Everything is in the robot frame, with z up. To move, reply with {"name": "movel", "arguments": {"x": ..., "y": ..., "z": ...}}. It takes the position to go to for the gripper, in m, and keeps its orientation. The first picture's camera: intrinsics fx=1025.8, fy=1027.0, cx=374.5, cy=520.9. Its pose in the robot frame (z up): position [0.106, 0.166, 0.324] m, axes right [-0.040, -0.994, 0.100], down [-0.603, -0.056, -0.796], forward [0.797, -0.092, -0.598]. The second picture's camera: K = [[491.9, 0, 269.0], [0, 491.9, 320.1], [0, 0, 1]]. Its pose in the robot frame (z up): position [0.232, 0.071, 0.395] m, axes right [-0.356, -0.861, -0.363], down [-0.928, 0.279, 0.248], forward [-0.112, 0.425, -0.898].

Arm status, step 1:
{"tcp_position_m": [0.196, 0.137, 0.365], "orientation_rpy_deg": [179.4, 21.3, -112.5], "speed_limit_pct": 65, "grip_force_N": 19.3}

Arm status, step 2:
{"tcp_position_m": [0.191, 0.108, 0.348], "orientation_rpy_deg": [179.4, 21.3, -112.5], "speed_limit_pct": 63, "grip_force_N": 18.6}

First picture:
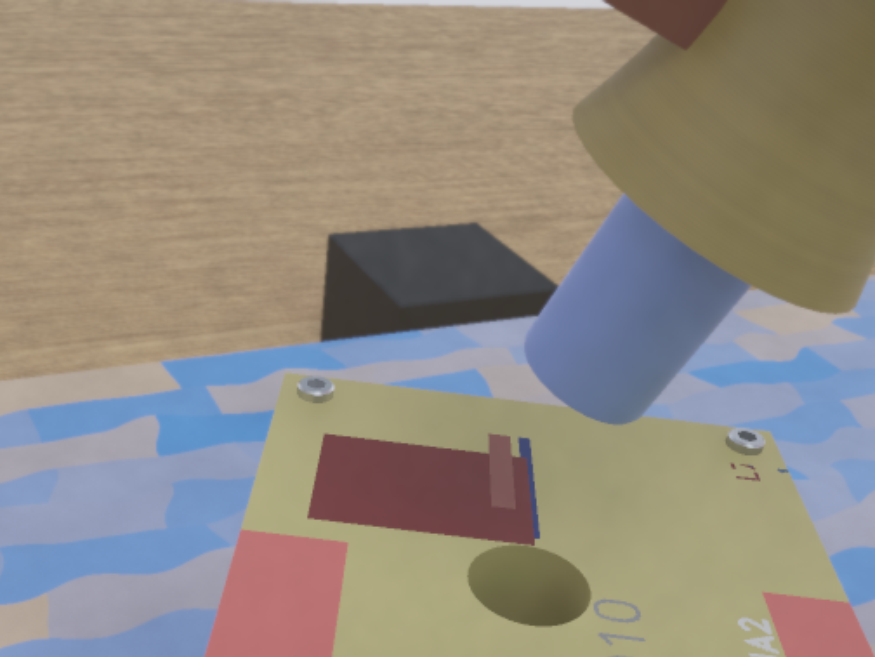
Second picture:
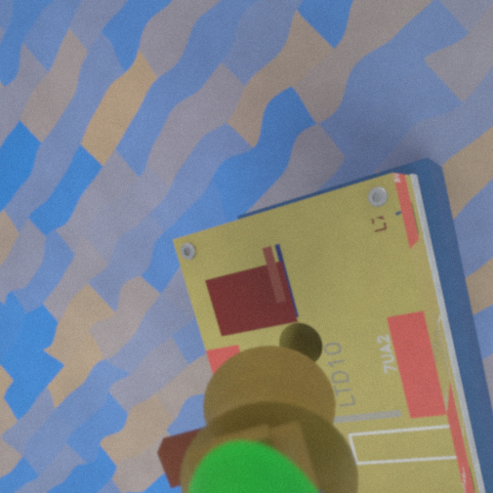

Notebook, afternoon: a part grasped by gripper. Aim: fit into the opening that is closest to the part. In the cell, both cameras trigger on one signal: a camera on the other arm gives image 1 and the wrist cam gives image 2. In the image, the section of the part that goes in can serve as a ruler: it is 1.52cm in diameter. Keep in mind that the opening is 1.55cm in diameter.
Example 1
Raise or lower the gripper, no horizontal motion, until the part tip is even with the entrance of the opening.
{"name": "movel", "arguments": {"x": 0.191, "y": 0.108, "z": 0.319}}

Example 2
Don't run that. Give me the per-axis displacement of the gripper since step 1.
[-0.005, -0.029, -0.017]

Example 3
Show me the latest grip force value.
18.6 N

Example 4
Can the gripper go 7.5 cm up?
{"name": "movel", "arguments": {"x": 0.191, "y": 0.108, "z": 0.423}}
